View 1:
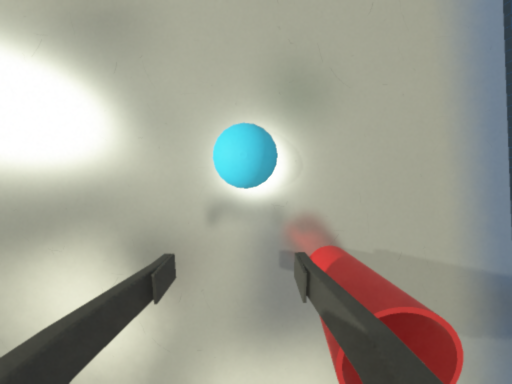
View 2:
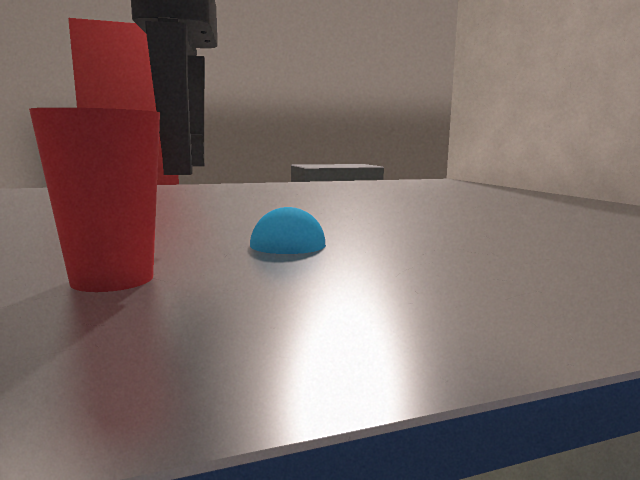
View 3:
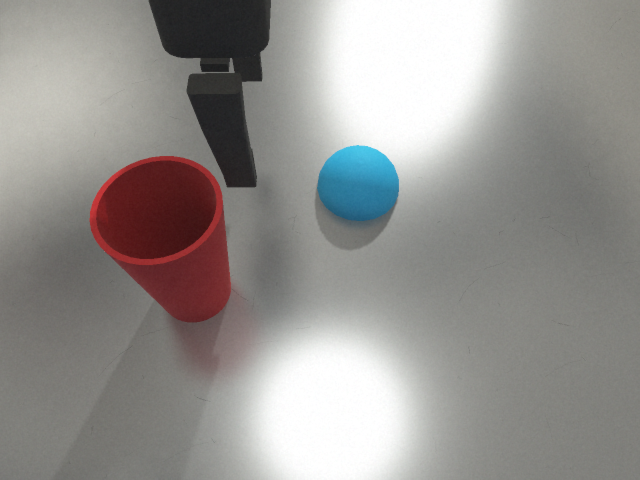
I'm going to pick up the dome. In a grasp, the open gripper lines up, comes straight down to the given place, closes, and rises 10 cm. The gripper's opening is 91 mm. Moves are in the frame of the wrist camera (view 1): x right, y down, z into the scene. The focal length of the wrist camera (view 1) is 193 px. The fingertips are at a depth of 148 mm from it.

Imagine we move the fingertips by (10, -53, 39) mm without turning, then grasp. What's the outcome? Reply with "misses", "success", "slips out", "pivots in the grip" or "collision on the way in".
misses

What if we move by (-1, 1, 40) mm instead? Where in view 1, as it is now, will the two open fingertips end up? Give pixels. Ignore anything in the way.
(192, 251) and (285, 250)

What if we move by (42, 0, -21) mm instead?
(225, 277) and (363, 276)

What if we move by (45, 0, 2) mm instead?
(234, 264) and (350, 263)
